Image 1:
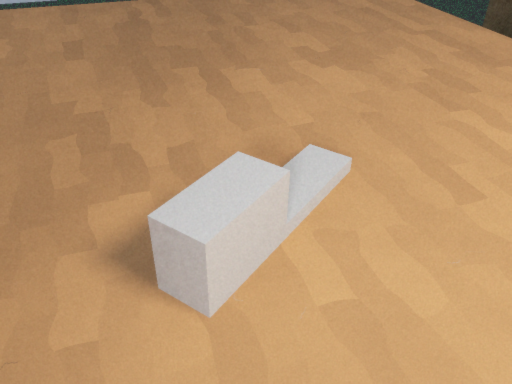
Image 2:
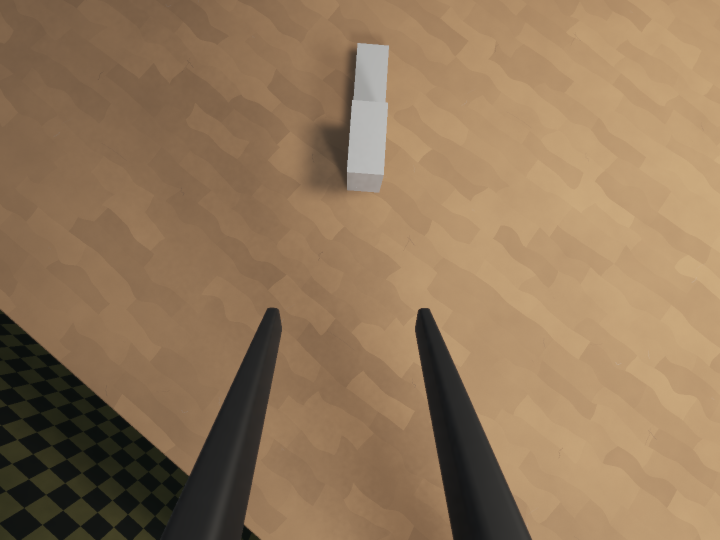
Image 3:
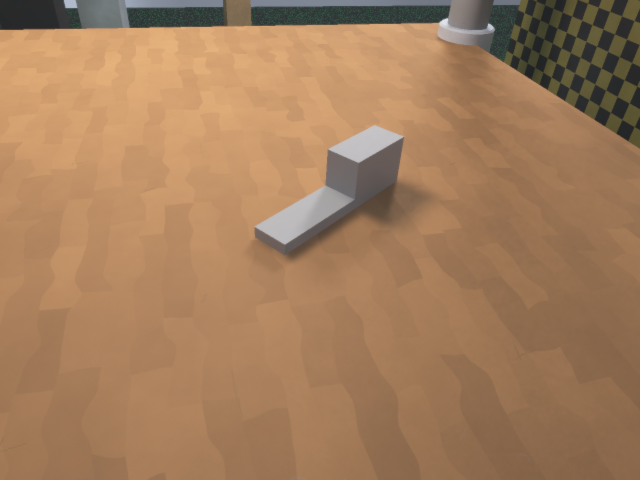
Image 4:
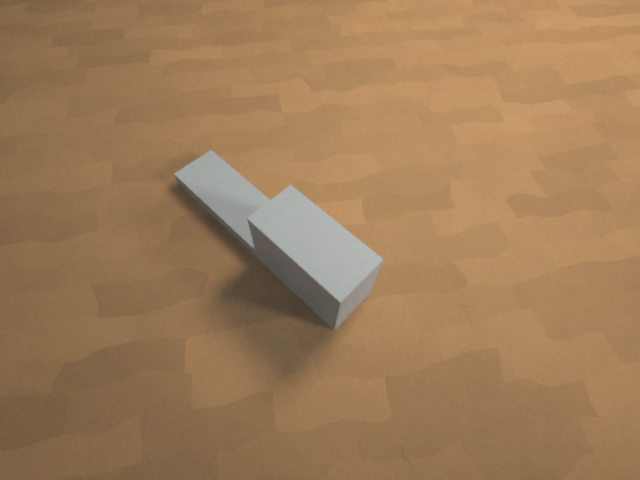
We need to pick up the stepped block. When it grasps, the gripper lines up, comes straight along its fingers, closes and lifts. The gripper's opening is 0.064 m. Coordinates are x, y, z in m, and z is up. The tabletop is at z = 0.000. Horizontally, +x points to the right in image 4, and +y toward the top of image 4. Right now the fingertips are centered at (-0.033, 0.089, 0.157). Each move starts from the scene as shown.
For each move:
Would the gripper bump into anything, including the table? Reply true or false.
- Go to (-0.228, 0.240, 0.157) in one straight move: false
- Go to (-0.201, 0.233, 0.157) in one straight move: false
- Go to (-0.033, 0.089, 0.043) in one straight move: false
